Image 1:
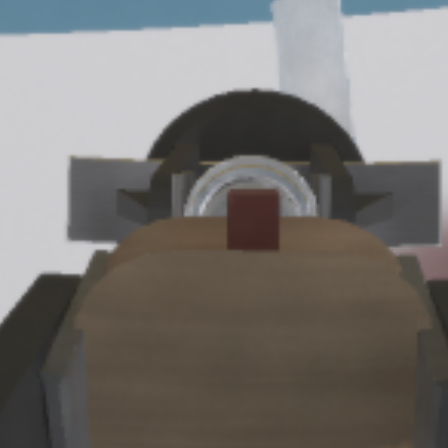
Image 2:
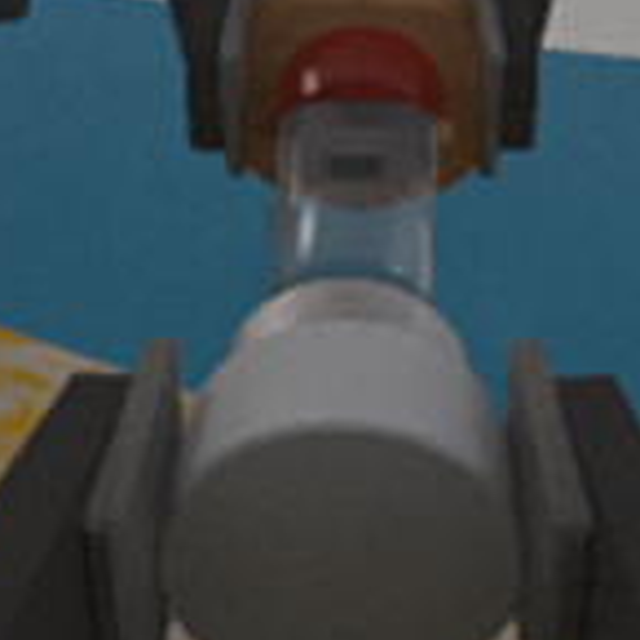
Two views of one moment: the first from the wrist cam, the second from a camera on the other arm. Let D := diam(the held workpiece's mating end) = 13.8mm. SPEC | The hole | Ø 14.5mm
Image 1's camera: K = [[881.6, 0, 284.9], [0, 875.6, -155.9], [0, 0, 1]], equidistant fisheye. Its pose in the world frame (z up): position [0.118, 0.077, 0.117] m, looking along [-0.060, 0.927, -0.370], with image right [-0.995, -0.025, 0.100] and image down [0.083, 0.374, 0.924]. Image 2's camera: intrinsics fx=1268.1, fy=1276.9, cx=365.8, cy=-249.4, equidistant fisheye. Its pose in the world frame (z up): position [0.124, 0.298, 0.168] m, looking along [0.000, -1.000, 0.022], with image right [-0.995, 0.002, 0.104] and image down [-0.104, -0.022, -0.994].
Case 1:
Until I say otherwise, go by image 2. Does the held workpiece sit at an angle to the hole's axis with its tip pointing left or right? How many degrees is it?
left, 1°
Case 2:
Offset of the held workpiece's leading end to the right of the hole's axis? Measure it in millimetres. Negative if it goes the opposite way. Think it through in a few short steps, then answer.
Tip at (349, 322), hole at (346, 387)
Gap along the axis ≈ 12.0 mm
Pushed straight in, it lands at (347, 390)
Its miss has a component of 0.6 px right
Scale that way ≈ 13.51 px/mm
Offset = 0.6 / 13.51 = 0.0 mm
Answer: 0.0
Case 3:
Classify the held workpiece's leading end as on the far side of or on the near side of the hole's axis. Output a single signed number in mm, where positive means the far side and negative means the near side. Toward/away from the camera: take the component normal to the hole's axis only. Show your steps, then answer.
Tip at (349, 322), hole at (346, 387)
Gap along the axis ≈ 12.0 mm
Pushed straight in, it lands at (347, 390)
Its miss has a component of 2.9 px to the far side
Scale that way ≈ 11.45 px/mm
Offset = 2.9 / 11.45 = 0.3 mm
Answer: 0.3
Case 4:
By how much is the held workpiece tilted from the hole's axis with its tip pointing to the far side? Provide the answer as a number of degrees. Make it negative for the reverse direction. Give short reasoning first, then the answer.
Tip at (349, 322)
50 mm back along its center line: (362, 71)
If it were straight, that would be at (354, 144)
The difference has a component of 75.1 px to the near side
At about 8.0 px/mm, that's 75.1 / 8.0 = 9.4 mm
Its rear end leans asin(9.4 / 50) = 11° that way, so its tip points to the far side
Answer: 11
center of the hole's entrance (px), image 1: (250, 224)
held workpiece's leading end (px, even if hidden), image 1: (250, 229)
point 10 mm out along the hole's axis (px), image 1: (249, 230)
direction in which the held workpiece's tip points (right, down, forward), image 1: [-0.04, 0.17, 0.98]
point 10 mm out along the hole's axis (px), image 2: (348, 330)
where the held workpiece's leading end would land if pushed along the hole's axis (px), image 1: (251, 223)
